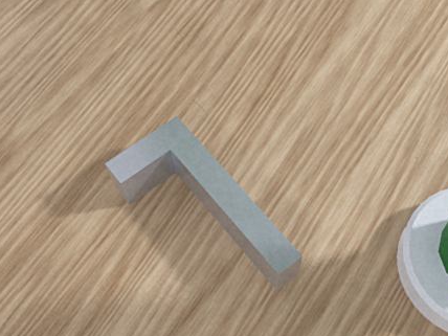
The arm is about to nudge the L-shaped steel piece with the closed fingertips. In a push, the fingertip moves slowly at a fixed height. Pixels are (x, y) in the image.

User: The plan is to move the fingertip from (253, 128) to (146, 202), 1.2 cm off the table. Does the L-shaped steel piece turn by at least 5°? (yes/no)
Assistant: yes
